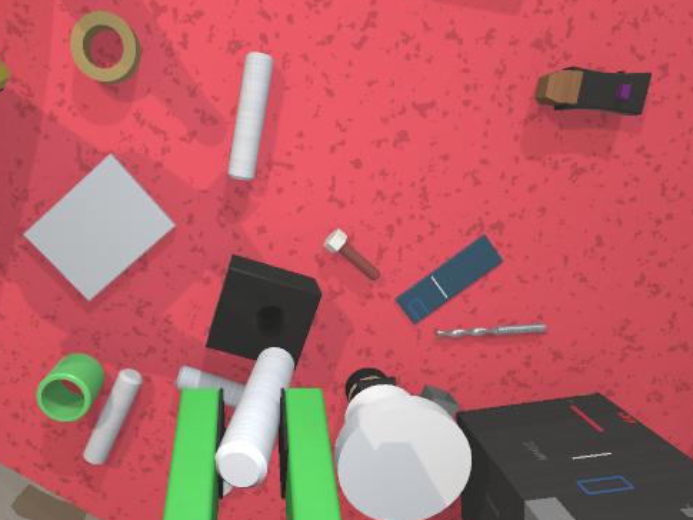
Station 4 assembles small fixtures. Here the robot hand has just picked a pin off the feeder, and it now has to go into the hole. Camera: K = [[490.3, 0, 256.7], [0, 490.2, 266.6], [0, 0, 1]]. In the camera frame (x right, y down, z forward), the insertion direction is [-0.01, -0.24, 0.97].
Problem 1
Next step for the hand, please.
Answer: Tilt the pin's back end 12° right, pivoting on its tip. Shift the pin 8.3 mm away from the camera. Then push it straight in.
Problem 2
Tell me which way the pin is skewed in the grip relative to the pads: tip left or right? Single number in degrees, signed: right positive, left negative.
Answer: 12
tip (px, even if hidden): (276, 362)
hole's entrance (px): (270, 321)
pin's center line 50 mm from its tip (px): (244, 454)
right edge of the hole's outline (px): (287, 320)
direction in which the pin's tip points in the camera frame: [0.19, -0.26, 0.95]
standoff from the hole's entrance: 61.5 mm
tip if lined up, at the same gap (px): (277, 384)
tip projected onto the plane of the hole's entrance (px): (269, 305)
